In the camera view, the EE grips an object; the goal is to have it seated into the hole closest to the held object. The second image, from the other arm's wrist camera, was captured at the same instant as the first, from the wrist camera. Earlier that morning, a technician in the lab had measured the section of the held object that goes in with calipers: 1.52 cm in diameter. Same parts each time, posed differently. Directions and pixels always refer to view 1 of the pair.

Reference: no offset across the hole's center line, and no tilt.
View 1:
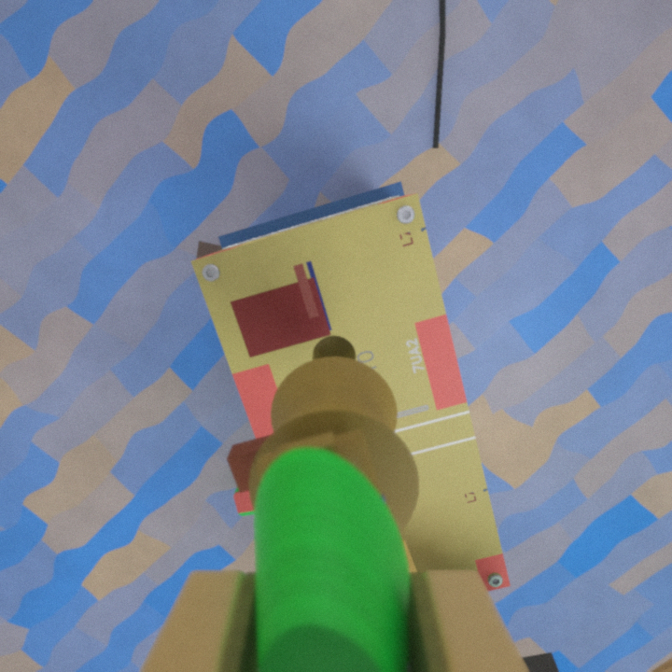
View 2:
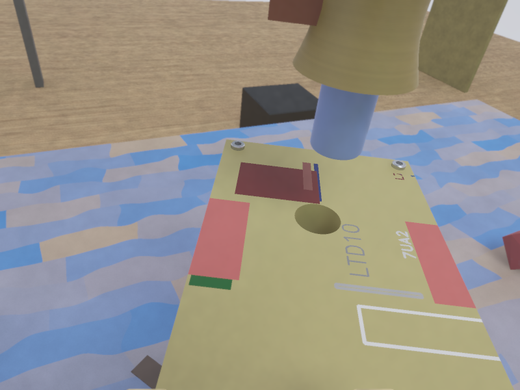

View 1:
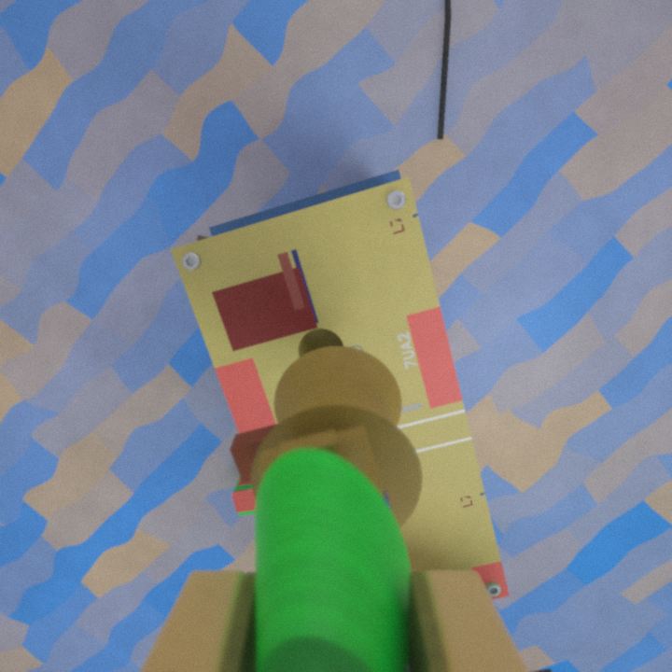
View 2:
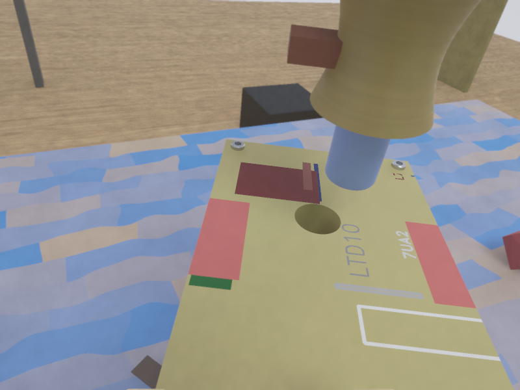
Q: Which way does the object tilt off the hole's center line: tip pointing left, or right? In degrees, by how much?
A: 1 degree left

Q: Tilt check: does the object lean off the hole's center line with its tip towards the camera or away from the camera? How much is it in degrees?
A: 3 degrees towards

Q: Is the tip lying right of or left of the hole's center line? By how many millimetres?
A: 6 mm right
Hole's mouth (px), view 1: (321, 350)
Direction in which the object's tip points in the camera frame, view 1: [0.02, -0.30, 0.95]
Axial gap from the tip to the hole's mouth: 20 mm
